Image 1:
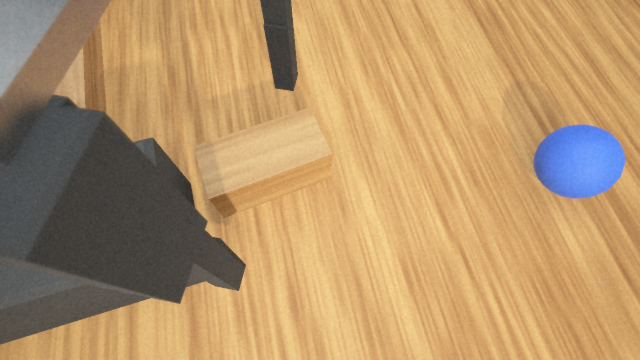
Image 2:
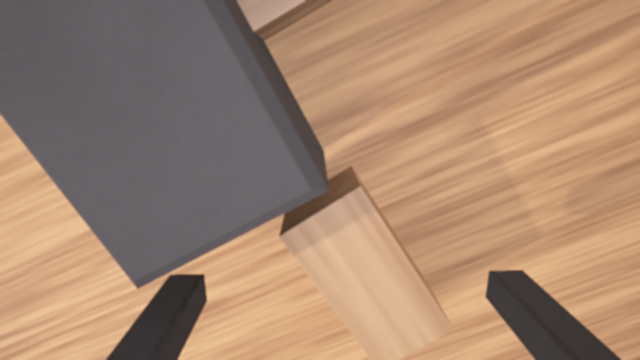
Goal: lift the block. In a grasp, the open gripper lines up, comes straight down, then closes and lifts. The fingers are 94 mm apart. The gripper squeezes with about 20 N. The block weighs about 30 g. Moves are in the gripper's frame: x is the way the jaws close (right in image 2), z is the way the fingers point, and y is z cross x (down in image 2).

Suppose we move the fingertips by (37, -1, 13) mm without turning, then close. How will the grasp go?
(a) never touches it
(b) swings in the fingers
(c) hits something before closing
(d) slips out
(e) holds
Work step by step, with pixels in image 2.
Open fingertips: (316, 263) and (568, 260)
Their height above the table: 11 mm
Way in: a finger hits the block at (316, 285).
Answer: c
